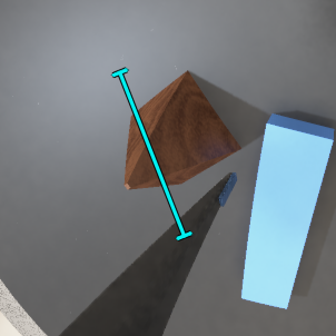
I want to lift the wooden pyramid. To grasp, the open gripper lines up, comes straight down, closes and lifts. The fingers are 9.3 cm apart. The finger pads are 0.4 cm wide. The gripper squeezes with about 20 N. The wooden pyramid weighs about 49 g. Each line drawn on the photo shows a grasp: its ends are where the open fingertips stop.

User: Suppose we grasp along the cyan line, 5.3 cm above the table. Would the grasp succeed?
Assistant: No.
